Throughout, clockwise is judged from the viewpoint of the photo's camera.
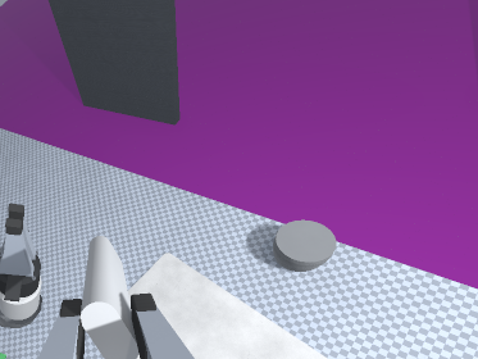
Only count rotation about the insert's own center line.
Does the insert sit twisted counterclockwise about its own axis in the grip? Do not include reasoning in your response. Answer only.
yes
